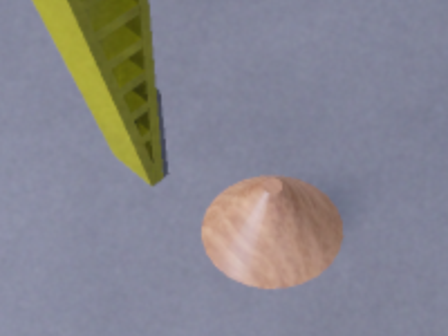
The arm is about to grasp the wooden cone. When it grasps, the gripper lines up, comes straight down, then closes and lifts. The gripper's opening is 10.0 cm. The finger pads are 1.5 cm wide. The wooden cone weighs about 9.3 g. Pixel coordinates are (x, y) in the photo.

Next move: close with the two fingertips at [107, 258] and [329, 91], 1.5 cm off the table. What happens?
The fingers miss it, and close on air.
